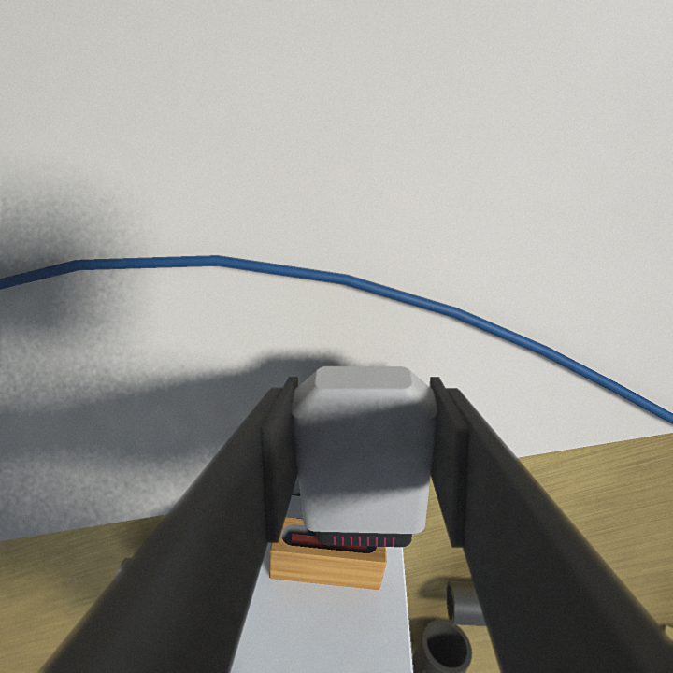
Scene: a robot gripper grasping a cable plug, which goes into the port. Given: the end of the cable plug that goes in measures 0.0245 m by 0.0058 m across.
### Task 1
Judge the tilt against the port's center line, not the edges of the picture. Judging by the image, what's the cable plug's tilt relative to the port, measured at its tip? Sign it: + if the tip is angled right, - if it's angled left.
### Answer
7°
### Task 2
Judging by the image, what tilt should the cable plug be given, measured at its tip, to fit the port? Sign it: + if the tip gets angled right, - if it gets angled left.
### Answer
-7°
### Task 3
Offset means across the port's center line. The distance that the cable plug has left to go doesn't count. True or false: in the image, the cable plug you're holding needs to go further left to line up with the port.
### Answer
True
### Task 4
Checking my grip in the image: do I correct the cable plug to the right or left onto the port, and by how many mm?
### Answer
Left, 8.6 mm
